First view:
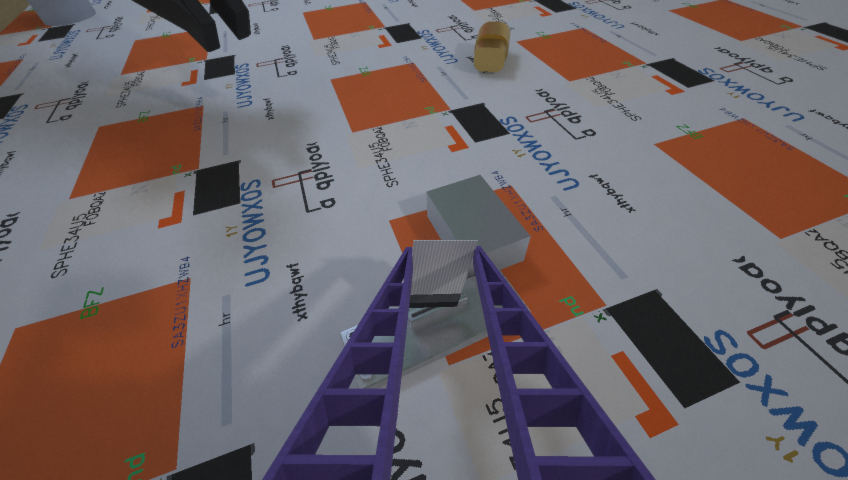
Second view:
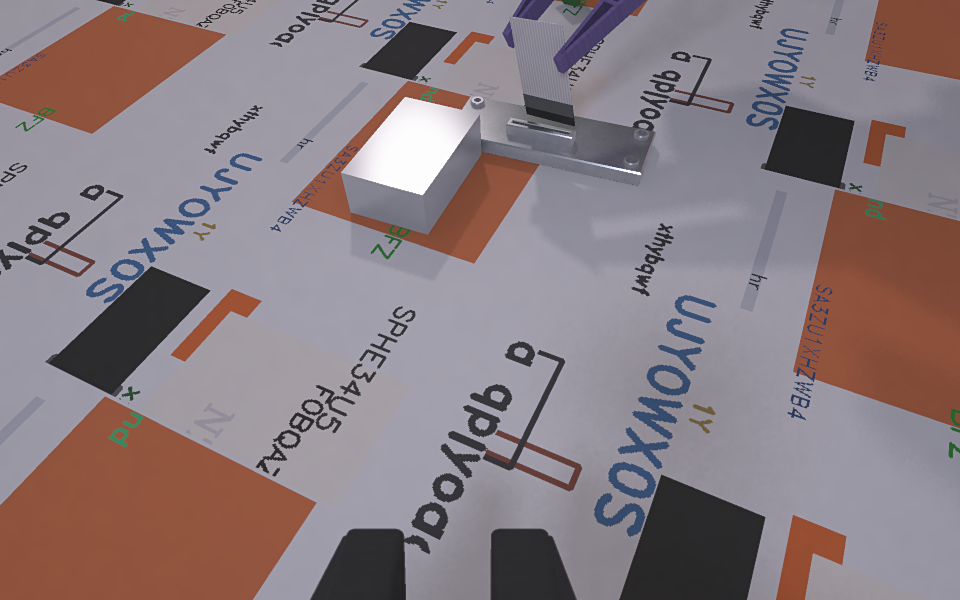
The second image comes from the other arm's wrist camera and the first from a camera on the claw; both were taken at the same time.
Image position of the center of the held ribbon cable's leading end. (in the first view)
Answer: (430, 306)

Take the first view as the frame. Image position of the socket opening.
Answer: (436, 305)

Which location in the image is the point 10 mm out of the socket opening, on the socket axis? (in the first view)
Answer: (436, 294)

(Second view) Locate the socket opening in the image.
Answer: (540, 127)

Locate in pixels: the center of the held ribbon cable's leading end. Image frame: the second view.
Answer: (550, 119)

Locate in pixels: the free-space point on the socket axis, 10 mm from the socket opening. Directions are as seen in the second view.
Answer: (541, 107)

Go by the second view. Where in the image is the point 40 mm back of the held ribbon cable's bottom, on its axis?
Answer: (536, 29)

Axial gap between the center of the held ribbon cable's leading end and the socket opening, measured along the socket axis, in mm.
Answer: 3.7 mm

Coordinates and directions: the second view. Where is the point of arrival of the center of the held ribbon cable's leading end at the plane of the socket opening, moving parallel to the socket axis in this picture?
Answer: (549, 126)

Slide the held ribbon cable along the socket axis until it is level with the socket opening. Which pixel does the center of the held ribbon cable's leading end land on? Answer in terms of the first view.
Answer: (431, 310)

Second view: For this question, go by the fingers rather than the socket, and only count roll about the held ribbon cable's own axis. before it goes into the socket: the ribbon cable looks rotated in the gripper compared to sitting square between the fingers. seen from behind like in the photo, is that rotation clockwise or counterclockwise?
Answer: counterclockwise

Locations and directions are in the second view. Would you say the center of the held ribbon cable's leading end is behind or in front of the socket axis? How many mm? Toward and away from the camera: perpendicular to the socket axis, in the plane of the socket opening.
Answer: Behind, 0.4 mm

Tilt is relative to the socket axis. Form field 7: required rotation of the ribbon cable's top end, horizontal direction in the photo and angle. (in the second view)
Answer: Right, 10.5°

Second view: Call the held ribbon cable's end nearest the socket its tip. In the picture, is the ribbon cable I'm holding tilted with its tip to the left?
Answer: No

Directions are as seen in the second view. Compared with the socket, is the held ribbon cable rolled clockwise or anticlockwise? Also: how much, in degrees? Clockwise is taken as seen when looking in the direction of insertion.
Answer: Clockwise, 17.9 deg

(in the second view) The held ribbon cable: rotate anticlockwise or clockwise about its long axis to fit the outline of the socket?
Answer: Anticlockwise

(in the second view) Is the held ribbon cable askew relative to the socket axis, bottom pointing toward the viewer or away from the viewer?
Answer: Toward

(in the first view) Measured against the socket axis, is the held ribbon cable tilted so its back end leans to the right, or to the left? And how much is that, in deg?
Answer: Right, 9.4 deg

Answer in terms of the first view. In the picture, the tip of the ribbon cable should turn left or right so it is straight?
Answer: right
